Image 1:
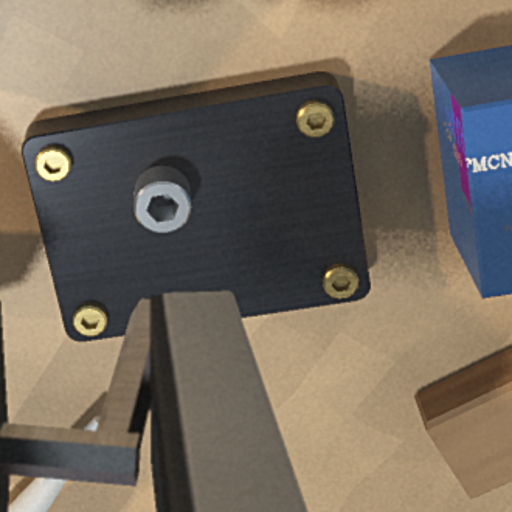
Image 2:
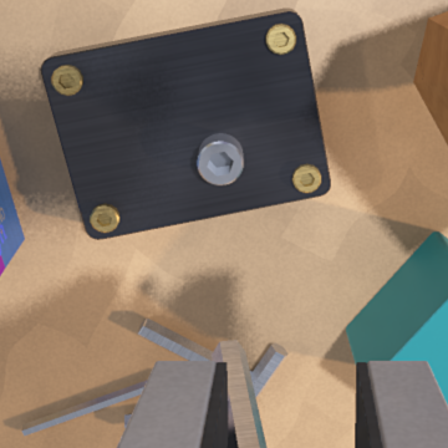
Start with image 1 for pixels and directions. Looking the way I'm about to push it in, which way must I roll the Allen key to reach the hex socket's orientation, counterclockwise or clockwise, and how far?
Counterclockwise, 10.4°.
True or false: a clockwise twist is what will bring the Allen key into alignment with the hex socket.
False
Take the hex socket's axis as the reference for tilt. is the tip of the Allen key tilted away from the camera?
yes
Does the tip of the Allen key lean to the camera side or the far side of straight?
It leans to the far side, by 4.7°.
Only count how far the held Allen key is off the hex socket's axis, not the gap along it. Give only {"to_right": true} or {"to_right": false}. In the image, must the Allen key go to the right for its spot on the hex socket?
{"to_right": true}
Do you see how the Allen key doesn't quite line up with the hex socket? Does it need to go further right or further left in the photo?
It needs to go further right.
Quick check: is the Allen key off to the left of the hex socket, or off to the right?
It's off to the left.
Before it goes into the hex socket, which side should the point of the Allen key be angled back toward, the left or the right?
It should be angled back toward the left.
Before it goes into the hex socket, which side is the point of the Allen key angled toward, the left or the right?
It's angled toward the right.
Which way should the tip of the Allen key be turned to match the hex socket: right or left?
Left
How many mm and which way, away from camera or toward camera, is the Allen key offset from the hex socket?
12.5 mm toward the camera.
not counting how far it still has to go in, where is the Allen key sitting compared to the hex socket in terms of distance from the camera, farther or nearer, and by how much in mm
nearer, 12.5 mm
